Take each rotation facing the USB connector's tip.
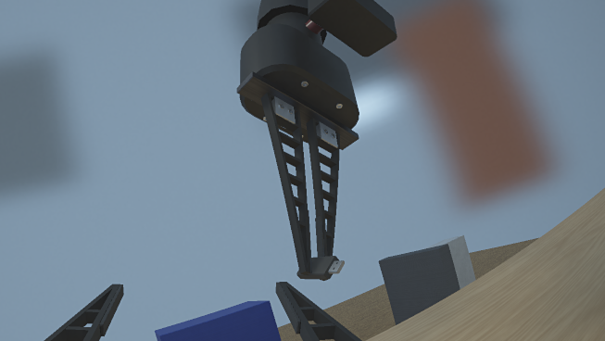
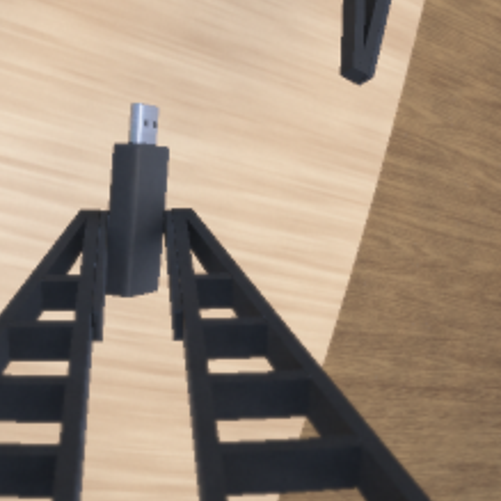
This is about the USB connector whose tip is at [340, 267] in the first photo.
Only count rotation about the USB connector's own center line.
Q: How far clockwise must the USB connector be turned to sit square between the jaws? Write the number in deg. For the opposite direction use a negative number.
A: -26
